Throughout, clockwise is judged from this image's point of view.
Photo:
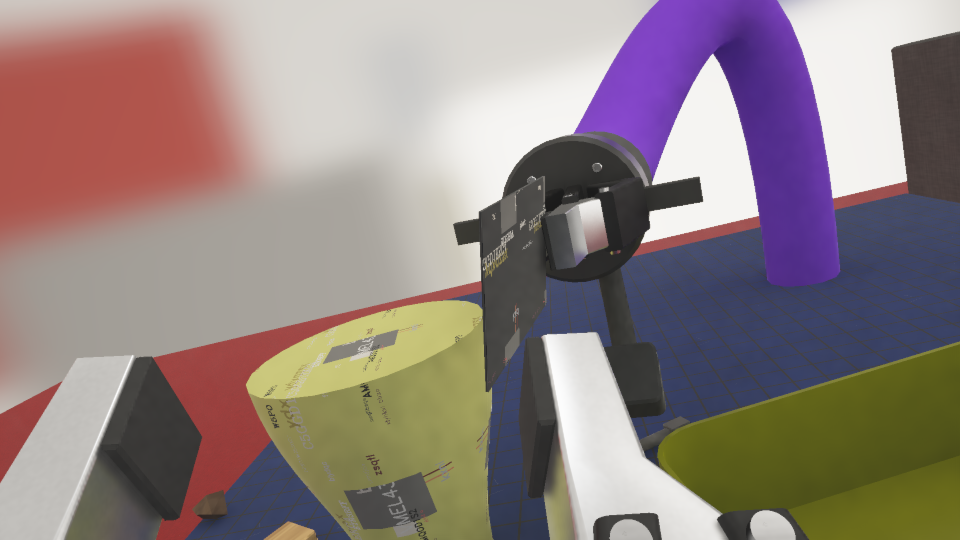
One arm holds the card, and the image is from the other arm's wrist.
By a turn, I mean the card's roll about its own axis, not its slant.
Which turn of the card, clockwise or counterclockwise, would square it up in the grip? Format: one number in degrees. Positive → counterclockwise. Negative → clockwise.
11
